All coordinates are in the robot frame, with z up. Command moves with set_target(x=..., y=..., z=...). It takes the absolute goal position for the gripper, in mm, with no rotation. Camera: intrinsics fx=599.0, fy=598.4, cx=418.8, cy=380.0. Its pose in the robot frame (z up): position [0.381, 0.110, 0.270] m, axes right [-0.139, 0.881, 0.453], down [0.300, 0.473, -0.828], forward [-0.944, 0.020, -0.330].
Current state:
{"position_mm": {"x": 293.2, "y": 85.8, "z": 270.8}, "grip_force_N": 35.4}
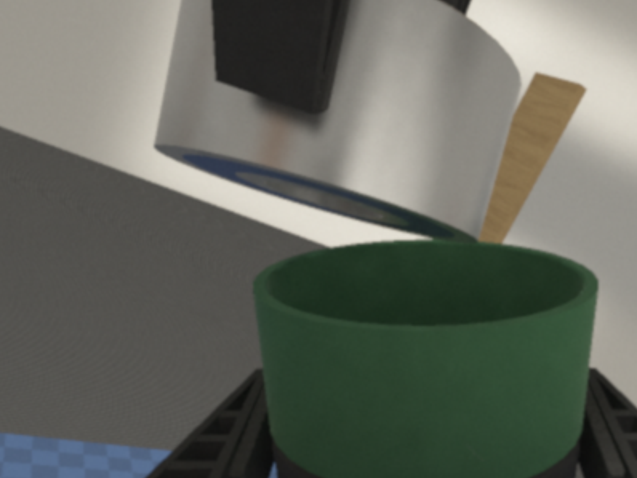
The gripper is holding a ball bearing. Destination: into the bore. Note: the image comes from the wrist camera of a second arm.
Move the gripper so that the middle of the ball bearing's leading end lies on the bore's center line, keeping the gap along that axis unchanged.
set_target(x=291.3, y=98.3, z=277.4)
